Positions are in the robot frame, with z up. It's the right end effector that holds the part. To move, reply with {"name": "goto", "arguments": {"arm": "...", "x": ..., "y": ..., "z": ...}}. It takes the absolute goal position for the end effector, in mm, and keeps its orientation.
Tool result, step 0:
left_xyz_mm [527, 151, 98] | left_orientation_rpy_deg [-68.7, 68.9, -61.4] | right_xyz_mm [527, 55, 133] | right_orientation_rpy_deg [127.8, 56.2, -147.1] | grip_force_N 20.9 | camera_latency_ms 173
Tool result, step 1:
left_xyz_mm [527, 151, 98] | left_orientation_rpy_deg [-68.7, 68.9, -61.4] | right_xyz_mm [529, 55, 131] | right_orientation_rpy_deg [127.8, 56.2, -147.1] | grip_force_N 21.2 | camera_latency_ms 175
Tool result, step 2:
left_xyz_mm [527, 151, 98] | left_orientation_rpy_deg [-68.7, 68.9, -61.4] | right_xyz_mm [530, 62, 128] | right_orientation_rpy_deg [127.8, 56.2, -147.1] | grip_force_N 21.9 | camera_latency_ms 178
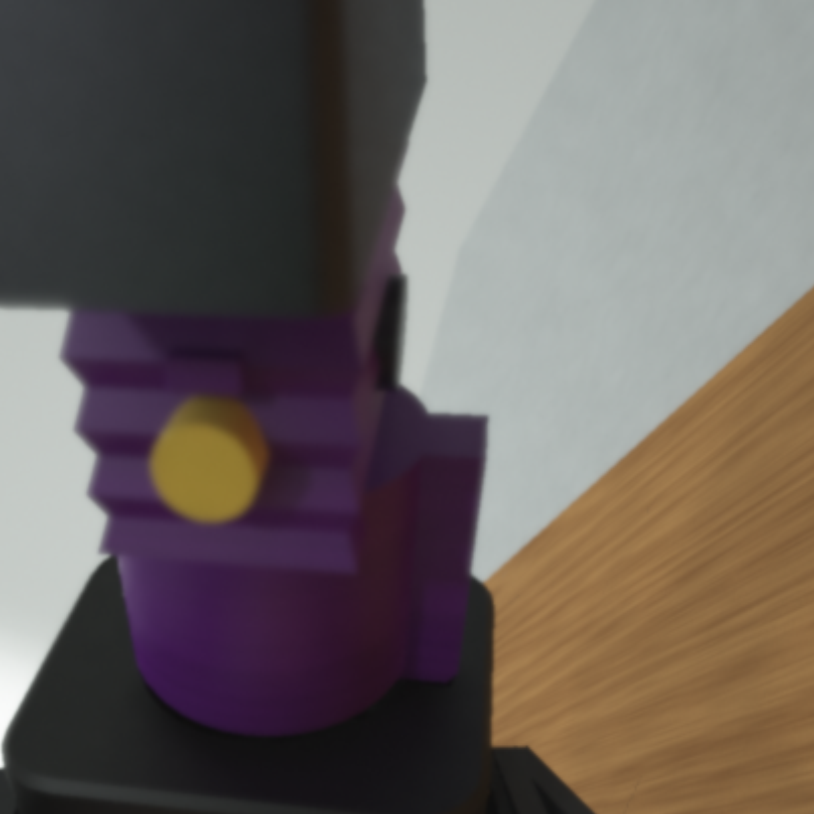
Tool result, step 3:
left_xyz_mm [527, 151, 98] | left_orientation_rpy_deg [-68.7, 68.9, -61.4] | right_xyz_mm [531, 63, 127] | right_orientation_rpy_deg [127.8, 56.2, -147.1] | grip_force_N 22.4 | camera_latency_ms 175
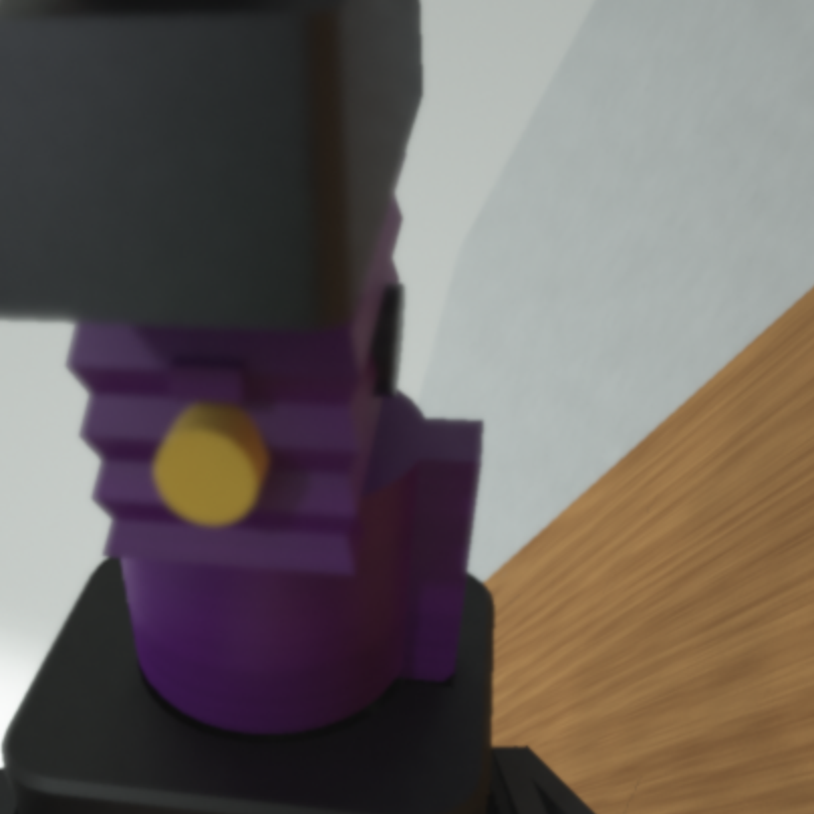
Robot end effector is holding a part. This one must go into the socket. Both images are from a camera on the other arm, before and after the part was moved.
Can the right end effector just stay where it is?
{"name": "goto", "arguments": {"arm": "right", "x": 531, "y": 63, "z": 127}}
